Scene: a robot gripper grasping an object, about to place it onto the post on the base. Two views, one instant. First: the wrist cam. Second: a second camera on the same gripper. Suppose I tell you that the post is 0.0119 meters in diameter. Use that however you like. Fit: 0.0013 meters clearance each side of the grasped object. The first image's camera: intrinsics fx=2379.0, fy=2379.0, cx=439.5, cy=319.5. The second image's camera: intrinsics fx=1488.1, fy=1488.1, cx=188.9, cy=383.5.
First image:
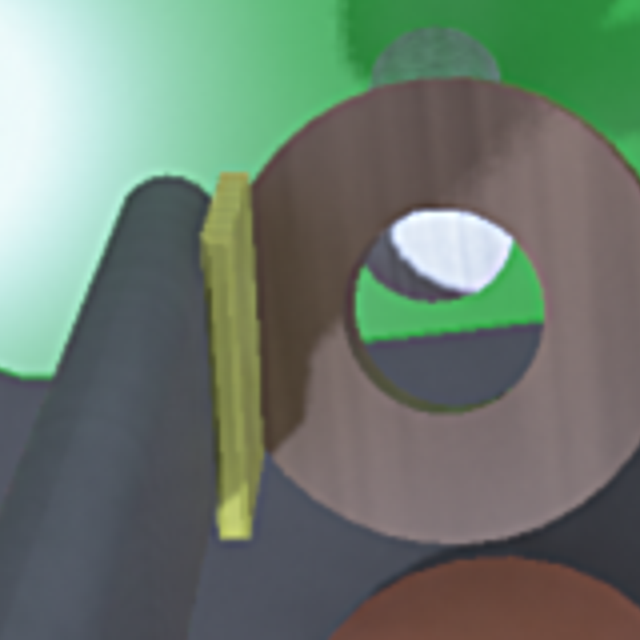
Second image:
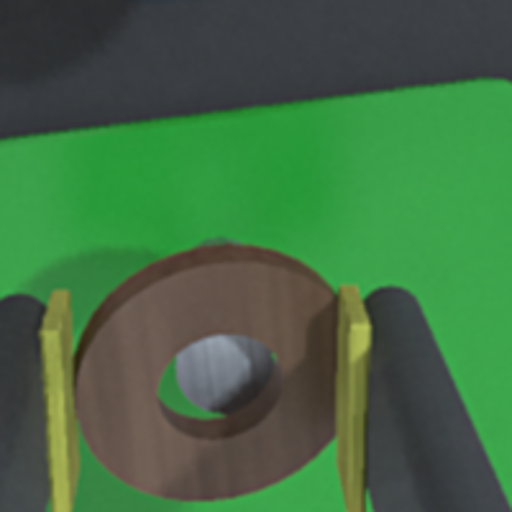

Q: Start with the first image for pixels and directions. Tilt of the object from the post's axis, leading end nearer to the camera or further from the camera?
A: Further
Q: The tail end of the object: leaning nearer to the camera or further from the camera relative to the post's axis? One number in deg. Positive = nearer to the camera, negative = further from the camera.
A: 14
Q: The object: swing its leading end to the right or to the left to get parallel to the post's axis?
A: Left
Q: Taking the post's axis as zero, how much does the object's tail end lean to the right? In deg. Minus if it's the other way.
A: -11
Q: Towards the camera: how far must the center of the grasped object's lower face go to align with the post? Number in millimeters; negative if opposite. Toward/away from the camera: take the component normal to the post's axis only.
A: 3.1
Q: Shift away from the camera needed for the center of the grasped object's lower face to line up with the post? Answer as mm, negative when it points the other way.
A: -3.1
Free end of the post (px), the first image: x=433, y=228
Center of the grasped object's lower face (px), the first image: x=453, y=306
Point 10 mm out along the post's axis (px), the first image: x=432, y=275
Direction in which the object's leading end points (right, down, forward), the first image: [0.19, -0.12, 0.97]
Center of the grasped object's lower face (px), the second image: x=213, y=367
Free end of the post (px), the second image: x=225, y=368
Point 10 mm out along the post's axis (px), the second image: x=226, y=399
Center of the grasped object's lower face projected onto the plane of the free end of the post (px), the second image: x=212, y=344
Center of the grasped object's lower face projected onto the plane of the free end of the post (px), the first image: x=453, y=268
